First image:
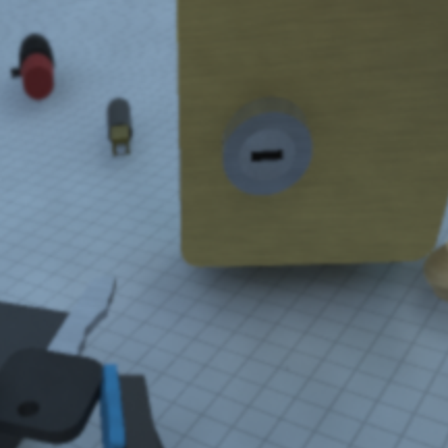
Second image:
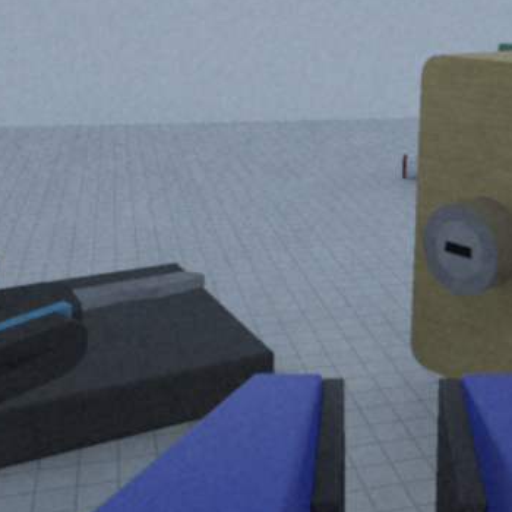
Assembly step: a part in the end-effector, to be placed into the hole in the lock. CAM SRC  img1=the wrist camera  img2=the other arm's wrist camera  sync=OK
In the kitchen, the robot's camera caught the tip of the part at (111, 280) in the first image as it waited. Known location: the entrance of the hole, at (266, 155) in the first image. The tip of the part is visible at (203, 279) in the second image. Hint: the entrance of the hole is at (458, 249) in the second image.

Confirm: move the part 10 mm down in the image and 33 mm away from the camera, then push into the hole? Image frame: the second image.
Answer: Not yet. That move goes the wrong way. Swing the part's rear end 5° down in the image and 12° towards the camera, pivoting on its tip. Shift the part 10 mm down in the image and 33 mm towards the camera. Then guide it straight in.
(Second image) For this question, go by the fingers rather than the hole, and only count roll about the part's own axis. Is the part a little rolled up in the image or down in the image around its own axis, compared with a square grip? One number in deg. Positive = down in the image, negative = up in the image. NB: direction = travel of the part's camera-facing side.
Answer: -10
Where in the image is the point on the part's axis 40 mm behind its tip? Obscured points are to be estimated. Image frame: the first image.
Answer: (35, 405)
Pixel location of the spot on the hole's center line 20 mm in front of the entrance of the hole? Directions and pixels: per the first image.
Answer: (271, 193)
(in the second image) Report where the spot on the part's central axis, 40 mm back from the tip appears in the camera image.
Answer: (4, 314)
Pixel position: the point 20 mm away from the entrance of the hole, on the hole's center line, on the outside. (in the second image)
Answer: (399, 269)
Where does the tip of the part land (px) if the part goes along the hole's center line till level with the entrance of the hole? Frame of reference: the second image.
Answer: (352, 238)
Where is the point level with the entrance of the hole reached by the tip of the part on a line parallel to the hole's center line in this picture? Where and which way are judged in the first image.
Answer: (131, 183)
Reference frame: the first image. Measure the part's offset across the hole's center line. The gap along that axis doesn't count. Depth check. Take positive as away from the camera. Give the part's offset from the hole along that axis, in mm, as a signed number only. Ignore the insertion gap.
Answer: +7
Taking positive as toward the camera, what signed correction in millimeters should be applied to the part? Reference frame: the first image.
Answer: +7 mm
